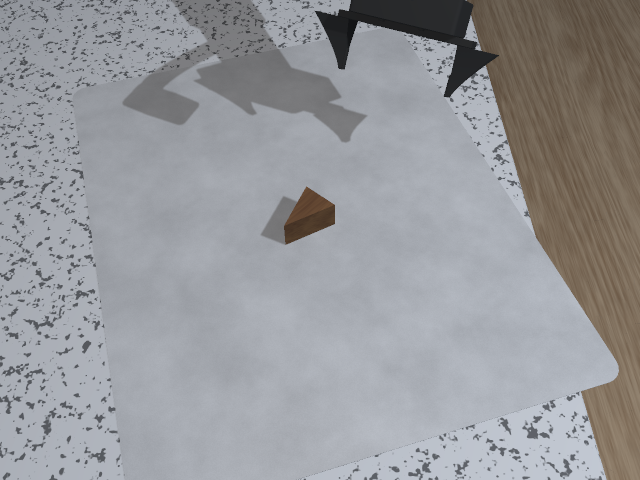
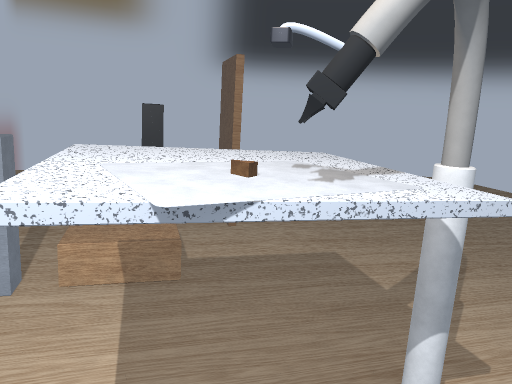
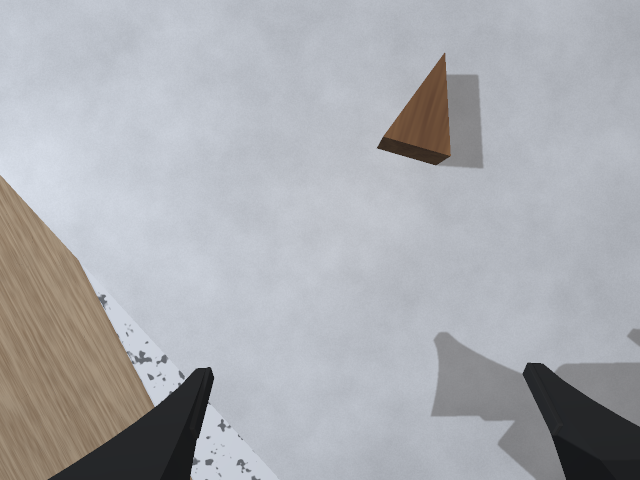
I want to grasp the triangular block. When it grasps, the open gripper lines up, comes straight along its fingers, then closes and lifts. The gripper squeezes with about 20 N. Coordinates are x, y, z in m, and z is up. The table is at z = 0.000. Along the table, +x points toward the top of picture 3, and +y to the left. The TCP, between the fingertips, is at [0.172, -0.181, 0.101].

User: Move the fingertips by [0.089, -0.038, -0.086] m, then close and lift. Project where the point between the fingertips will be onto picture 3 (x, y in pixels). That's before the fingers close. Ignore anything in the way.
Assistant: [427, 136]

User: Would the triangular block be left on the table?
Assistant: No

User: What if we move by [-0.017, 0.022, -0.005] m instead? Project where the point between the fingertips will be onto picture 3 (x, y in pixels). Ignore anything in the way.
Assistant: [293, 418]

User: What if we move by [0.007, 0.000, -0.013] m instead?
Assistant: [362, 336]

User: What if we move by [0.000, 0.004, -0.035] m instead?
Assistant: [346, 337]

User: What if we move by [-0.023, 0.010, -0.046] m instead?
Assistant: [331, 386]
